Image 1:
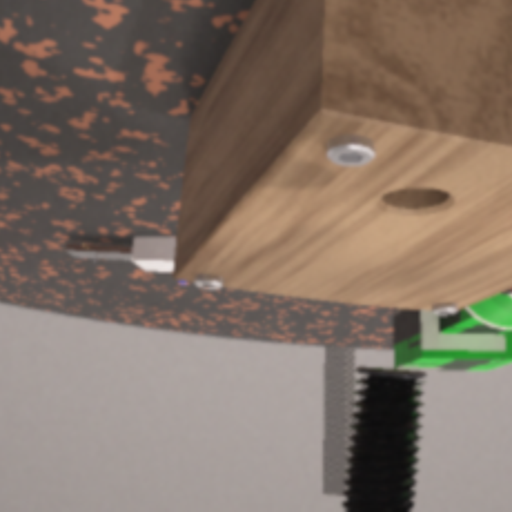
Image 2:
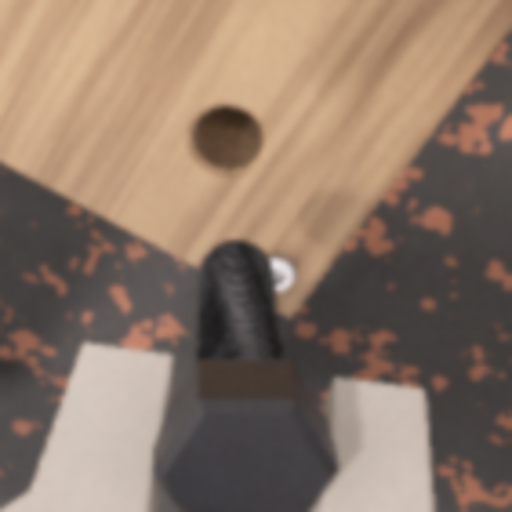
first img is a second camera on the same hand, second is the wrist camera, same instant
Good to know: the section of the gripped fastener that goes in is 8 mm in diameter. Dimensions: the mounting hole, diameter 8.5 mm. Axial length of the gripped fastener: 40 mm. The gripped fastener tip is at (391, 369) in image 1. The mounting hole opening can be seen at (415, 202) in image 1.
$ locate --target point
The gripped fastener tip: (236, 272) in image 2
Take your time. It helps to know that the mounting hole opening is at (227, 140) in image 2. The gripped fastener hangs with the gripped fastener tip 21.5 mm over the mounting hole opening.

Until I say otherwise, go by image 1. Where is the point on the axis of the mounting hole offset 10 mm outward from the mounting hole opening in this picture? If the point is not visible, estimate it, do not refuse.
(418, 279)
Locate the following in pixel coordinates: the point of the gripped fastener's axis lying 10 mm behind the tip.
(383, 457)
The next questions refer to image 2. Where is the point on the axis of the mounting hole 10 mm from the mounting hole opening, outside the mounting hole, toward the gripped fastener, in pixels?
(218, 180)
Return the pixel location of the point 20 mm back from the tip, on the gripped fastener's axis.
(240, 359)
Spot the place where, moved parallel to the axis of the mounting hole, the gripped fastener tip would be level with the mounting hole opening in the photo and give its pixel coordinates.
(253, 177)
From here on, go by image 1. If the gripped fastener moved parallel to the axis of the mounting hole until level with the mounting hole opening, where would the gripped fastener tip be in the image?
(388, 189)
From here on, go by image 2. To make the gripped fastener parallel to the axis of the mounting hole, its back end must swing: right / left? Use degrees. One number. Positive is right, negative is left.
-5
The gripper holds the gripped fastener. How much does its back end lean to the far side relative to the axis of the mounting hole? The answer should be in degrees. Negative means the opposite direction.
-10
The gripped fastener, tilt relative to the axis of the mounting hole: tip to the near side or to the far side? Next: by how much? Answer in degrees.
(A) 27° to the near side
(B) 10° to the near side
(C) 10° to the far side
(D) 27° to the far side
C
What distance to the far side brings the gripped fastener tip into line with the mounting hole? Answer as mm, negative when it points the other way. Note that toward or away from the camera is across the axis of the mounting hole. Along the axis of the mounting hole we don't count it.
-4.1
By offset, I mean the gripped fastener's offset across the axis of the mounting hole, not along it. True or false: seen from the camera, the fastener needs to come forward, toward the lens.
True
